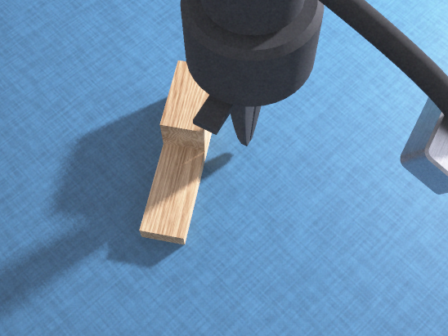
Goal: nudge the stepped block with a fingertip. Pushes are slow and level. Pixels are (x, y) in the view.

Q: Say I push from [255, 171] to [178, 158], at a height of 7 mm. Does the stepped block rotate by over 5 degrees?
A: Yes
